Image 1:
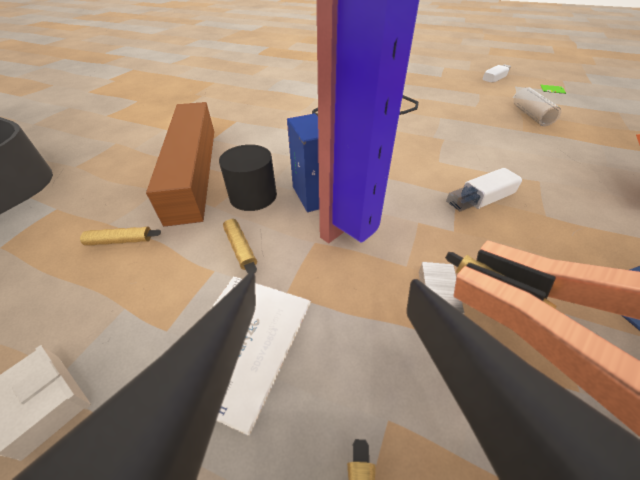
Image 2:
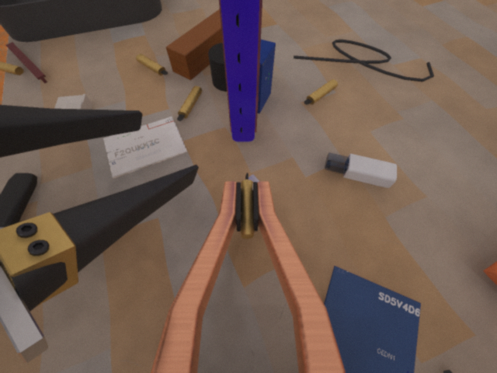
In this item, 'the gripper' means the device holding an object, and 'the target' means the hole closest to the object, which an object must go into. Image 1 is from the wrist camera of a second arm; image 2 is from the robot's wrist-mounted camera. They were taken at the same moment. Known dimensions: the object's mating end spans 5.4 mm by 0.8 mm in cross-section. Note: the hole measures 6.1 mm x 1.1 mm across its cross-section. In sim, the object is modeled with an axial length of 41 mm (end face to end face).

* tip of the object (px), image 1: (446, 255)
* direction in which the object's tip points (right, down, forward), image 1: [-0.71, -0.50, 0.49]

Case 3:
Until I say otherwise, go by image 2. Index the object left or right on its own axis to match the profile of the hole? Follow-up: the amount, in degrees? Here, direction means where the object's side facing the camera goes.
Unclear from this view: probably between 37° left and 8° left. I'd look again from closer, or from another side.
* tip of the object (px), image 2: (246, 173)
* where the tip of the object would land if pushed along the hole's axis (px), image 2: (246, 128)
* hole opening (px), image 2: (241, 130)
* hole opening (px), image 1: (370, 220)
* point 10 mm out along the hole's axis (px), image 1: (386, 230)
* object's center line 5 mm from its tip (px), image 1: (457, 261)
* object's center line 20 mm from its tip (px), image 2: (247, 202)
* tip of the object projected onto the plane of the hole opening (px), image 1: (375, 213)
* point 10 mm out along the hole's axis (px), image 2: (241, 141)

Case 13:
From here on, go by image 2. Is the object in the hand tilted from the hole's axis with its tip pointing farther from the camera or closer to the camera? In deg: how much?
0°
